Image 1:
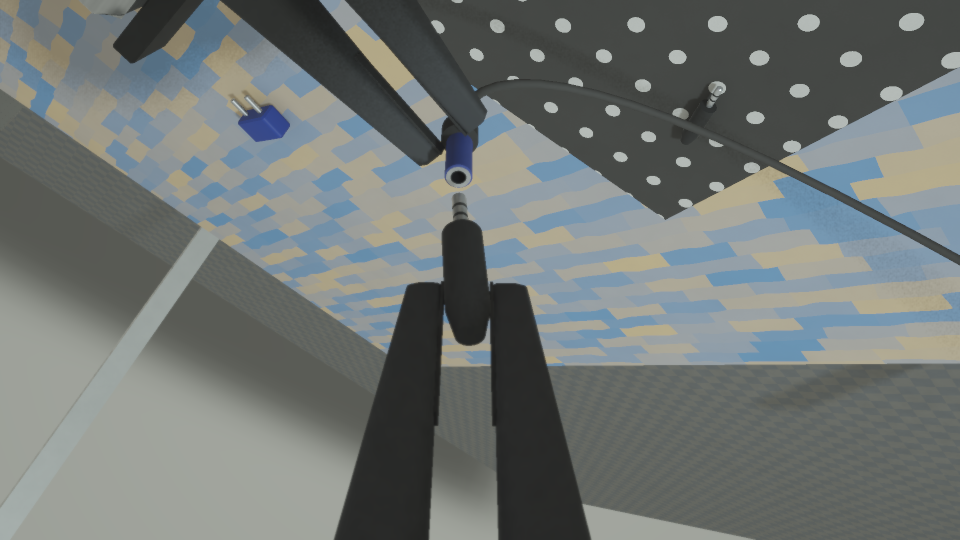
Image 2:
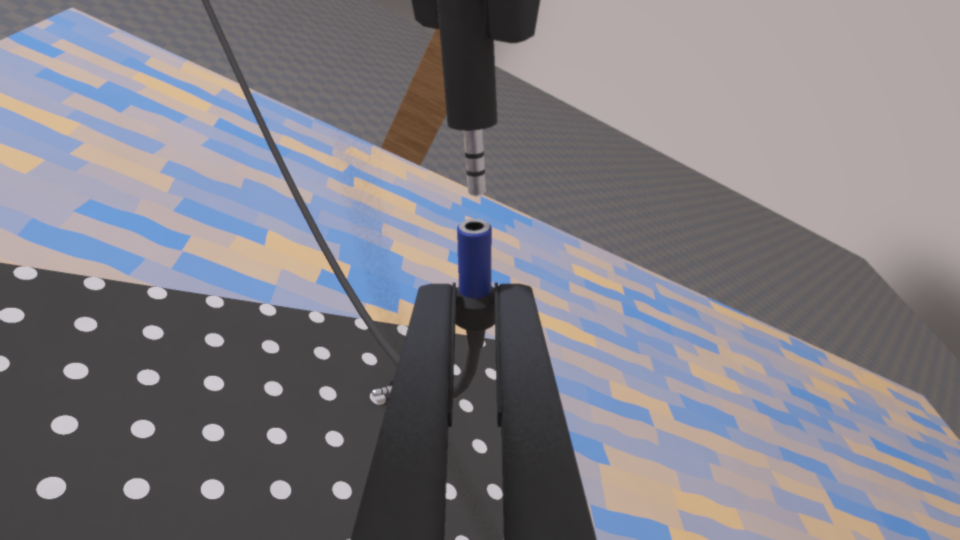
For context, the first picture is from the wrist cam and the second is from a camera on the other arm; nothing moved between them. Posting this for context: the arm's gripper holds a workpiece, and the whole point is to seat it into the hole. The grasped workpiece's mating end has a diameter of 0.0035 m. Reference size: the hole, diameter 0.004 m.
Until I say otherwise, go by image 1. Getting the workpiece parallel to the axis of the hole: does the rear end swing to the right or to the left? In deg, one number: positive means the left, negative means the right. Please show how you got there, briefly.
Tip at [458, 197]
30 mm back along its center line: [466, 285]
If it were straight, that would be at [456, 285]
The difference has a component of 10.0 px to the right
At about 4.86 px/mm, that's 10.0 / 4.86 = 2.1 mm
Its rear end leans asin(2.1 / 30) = 4° that way, so its tip points to the left
Final answer: 4

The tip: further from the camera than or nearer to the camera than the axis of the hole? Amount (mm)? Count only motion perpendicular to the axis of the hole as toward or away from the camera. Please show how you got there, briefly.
Image 1: tip at [458, 197], hole at [458, 177]
Image 2: tip at [477, 193], hole at [474, 226]
Let g be the gap along the axis, d the offset away from image 1's camera, and s the offset to the right in image 1
s ≈ 0.3 mm
In image 1 it looks 4.7 mm out along the axis: 0.58 g + 0.82 d = 4.7
In image 2 it looks 6.3 mm out along the axis: 0.88 g + 0.34 d + 0.33 s = 6.3
Solving: g = 6.6 mm, d = 1.0 mm
Final answer: further, 1.0 mm
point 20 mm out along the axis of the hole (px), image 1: [456, 229]
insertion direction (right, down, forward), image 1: [0.00, -0.69, 0.72]
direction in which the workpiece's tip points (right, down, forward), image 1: [-0.07, -0.69, 0.72]
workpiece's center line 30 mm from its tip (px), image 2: [466, 31]
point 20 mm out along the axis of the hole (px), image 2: [473, 129]
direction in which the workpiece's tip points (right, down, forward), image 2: [0.06, 0.87, 0.50]
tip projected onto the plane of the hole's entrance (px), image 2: [477, 223]
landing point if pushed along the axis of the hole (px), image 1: [459, 181]

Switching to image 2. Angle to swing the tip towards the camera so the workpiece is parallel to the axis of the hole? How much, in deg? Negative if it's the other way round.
-3

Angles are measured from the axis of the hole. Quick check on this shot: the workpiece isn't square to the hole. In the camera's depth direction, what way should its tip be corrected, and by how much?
Away from the camera, 3°
